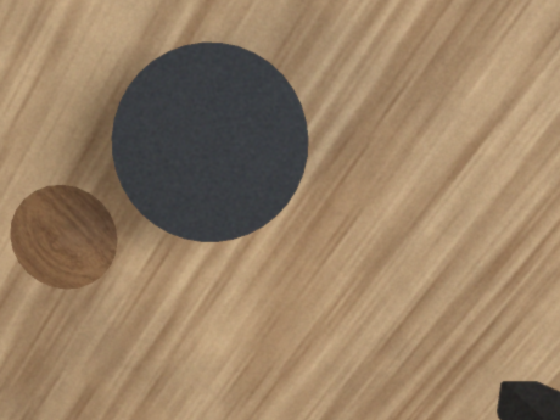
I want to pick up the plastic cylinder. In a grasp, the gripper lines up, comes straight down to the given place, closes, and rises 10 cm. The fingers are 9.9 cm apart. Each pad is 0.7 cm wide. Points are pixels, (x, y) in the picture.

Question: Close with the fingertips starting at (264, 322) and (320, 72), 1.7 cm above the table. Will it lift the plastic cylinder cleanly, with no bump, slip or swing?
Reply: No
